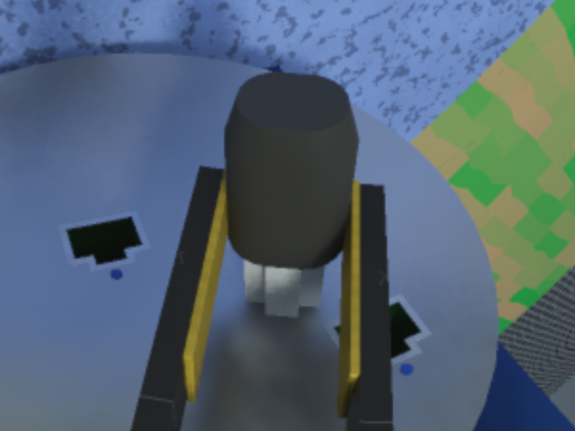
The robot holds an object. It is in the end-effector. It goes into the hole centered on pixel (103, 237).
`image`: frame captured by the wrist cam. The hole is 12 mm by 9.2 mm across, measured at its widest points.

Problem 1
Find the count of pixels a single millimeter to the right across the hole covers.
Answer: 5.7
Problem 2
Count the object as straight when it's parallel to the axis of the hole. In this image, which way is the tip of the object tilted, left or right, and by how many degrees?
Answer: Right, 2.2 degrees
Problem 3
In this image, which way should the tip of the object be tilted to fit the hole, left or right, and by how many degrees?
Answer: Left, 2.2 degrees
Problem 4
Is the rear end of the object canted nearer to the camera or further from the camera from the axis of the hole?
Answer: nearer
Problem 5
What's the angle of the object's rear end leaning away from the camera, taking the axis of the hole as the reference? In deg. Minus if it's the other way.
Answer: -2.7
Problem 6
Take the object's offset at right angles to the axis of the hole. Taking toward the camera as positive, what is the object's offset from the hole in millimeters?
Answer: 13 mm
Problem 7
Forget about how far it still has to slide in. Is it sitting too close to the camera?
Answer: Yes
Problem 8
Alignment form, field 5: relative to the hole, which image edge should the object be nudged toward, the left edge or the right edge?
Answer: Left edge
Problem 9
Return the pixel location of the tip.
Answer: [284, 288]
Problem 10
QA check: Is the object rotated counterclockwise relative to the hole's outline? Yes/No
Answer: No
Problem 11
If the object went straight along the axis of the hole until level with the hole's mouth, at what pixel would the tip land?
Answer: [283, 293]
